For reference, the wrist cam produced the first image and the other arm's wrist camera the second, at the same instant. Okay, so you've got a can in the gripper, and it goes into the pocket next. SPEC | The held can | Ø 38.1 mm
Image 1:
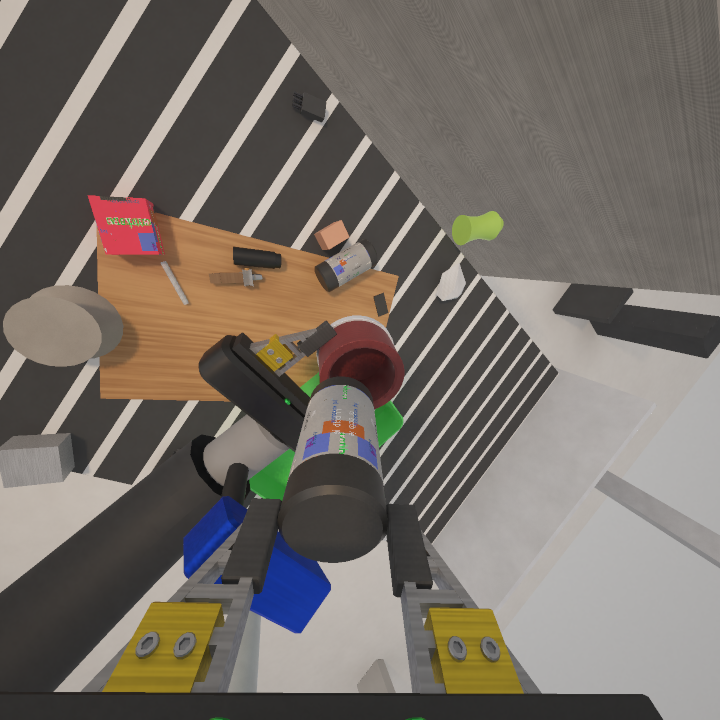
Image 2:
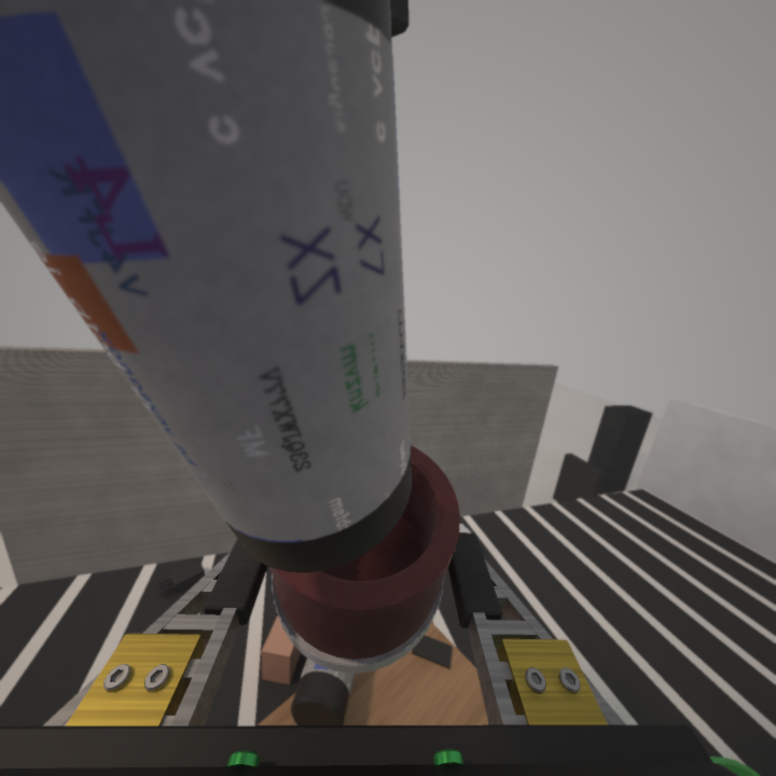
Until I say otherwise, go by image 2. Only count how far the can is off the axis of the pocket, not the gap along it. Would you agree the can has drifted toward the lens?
Yes
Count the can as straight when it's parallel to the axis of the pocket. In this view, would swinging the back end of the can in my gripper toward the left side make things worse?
Yes
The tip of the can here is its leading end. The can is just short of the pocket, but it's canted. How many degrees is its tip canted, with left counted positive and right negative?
-9°
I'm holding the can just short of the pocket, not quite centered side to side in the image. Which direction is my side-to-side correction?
Rightward.
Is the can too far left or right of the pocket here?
left
